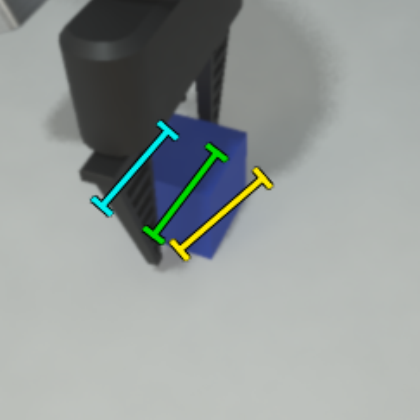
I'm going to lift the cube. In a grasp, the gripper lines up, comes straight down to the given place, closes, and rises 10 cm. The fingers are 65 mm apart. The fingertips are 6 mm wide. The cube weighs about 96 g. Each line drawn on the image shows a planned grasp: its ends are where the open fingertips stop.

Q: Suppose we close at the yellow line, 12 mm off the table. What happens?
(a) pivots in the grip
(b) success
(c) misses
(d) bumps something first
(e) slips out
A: e
